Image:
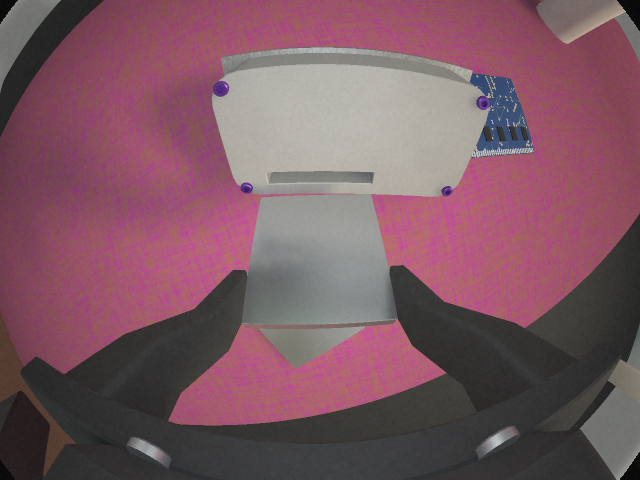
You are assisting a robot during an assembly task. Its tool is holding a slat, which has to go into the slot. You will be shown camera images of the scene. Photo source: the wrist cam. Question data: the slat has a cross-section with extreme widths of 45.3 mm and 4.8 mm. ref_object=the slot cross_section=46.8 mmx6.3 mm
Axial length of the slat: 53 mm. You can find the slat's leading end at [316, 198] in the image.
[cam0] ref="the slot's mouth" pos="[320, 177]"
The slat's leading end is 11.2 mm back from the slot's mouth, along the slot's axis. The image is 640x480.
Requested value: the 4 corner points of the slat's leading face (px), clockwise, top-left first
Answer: [261, 197], [371, 193], [369, 202], [263, 205]
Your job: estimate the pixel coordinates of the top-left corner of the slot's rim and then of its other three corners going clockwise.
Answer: [266, 173], [373, 173], [371, 183], [268, 184]
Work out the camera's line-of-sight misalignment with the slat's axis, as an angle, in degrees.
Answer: 43 degrees
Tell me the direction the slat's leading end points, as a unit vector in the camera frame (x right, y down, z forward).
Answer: [-0.02, -0.80, 0.60]
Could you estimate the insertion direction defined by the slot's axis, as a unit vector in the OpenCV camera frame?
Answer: [0.01, -0.81, 0.58]
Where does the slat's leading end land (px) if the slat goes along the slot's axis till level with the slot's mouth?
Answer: [316, 181]
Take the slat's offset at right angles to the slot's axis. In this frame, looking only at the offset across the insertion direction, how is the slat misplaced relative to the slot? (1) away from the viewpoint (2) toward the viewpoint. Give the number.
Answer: 1
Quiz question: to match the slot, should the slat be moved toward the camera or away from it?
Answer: Toward it
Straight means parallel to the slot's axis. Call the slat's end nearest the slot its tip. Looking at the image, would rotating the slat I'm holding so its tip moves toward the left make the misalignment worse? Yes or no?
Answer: Yes
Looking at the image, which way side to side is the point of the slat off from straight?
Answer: Left
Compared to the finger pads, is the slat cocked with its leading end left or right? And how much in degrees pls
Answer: 0 degrees
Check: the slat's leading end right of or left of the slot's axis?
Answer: left
